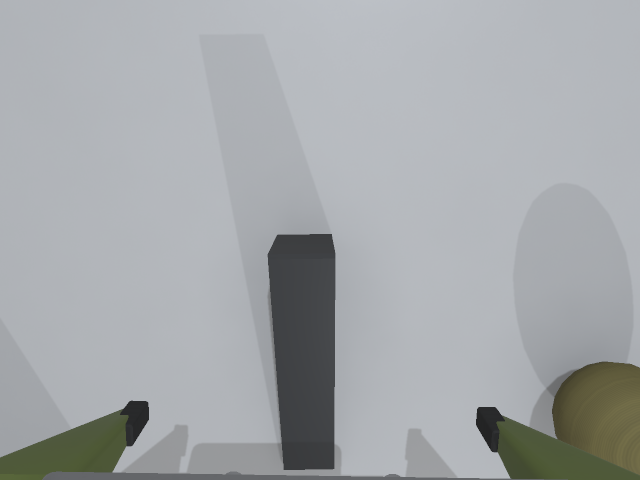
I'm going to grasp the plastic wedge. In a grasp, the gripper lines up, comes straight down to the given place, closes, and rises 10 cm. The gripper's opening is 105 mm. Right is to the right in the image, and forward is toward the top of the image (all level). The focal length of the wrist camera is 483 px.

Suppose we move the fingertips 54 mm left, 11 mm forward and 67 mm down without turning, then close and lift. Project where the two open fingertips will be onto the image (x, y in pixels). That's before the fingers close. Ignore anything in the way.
(78, 310) and (310, 315)

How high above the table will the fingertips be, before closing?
12 mm

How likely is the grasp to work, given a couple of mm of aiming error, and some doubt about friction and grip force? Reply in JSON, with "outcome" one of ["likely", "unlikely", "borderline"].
{"outcome": "unlikely"}

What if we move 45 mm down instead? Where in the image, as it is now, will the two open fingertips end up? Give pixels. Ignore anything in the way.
(186, 352) and (440, 357)

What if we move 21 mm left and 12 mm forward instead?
(78, 374) and (410, 380)

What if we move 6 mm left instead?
(131, 410) and (458, 416)

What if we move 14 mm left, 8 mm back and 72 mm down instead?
(172, 346) and (395, 350)

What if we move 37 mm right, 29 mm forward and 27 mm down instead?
(270, 297) and (555, 303)
